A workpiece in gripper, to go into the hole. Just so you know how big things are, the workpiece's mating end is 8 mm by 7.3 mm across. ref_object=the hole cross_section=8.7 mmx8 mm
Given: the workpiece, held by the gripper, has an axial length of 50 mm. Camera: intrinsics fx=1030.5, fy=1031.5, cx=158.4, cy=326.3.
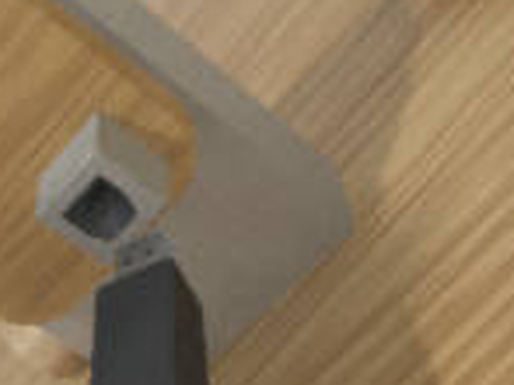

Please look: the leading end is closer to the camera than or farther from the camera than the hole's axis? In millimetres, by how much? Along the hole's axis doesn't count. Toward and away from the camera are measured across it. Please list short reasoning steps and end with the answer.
Leading end at (149, 255), hole at (101, 211)
Gap along the axis ≈ 6.3 mm
Pushed straight in, it lands at (149, 234)
Its miss has a component of 21.9 px farther from the camera
Scale that way ≈ 5.45 px/mm
Offset = 21.9 / 5.45 = 4.0 mm
Answer: Farther, 4.0 mm

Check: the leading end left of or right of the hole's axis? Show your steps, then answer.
Leading end at (149, 255), hole at (101, 211)
Gap along the axis ≈ 6.3 mm
Pushed straight in, it lands at (149, 234)
Its miss has a component of 47.7 px right
Scale that way ≈ 6.26 px/mm
Offset = 47.7 / 6.26 = 7.6 mm
Answer: Right

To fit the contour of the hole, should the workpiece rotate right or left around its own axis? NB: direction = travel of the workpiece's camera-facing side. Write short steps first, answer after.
Across its leading end, its midline runs from (126, 265) to (172, 245)
Matched to the hole, that would run from (132, 272) to (165, 238)
So it's rolled about 22° right
Answer: Left
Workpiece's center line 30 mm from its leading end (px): (150, 375)
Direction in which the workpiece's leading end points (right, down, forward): [-0.01, -0.58, 0.81]
